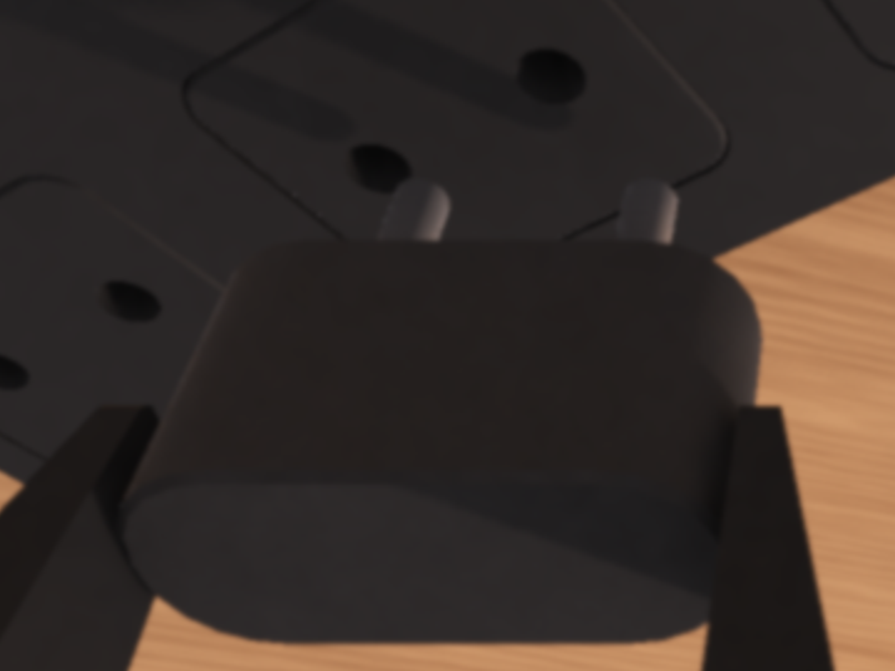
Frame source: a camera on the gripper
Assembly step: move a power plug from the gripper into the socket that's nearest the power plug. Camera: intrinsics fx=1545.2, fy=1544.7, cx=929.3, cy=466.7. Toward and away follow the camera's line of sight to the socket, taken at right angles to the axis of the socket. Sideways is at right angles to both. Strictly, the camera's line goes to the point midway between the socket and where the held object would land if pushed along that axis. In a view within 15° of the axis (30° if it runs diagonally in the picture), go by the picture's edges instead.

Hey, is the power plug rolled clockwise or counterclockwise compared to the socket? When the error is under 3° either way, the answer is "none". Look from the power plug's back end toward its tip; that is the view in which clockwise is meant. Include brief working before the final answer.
Across its tip, its midline runs from x=398, y=196 to x=676, y=196
Matched to the socket, that would run from x=433, y=250 to x=649, y=138
So it's rolled about 30° clockwise
Final answer: clockwise

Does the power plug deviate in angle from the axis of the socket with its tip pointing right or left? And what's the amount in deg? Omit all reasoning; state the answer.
4° right

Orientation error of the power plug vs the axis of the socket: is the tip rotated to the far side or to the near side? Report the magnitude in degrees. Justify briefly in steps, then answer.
Tip at x=537, y=196
30 mm back along its center line: x=463, y=456
If it were straight, that would be at x=487, y=487
The difference has a component of 23.9 px to the near side
At about 8.15 px/mm, that's 23.9 / 8.15 = 2.9 mm
Its back end leans asin(2.9 / 30) = 6° that way, so its tip points to the far side
Final answer: 6° to the far side

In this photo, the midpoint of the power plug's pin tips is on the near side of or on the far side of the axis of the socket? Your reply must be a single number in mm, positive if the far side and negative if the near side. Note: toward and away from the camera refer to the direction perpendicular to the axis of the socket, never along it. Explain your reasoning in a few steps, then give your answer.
Tip at x=537, y=196, socket at x=462, y=124
Gap along the axis ≈ 4.3 mm
Pushed straight in, it lands at x=543, y=160
Its miss has a component of 16.5 px to the far side
Scale that way ≈ 8.78 px/mm
Offset = 16.5 / 8.78 = 1.9 mm
Final answer: +1.9

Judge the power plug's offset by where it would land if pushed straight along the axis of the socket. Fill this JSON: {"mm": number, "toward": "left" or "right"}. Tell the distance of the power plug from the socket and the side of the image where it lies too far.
{"mm": 7.0, "toward": "right"}

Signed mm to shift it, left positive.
7.0 mm

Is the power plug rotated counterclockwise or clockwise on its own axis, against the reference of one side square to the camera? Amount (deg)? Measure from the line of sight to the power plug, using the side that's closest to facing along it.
23° counterclockwise
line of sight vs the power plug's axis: 39°
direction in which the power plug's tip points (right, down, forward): [0.00, -0.73, 0.68]
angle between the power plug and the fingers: 0°
